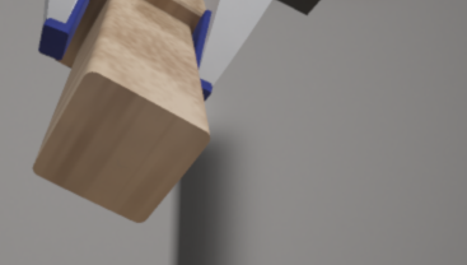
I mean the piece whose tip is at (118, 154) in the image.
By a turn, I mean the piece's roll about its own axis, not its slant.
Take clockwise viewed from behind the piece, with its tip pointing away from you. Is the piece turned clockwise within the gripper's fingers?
no
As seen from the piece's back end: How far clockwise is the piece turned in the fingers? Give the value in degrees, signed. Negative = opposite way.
-8
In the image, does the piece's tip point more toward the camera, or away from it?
toward
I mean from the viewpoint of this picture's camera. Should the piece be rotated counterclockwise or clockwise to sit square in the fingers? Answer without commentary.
counterclockwise
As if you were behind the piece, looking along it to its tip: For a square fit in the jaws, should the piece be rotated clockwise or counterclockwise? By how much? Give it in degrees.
clockwise, 8 degrees
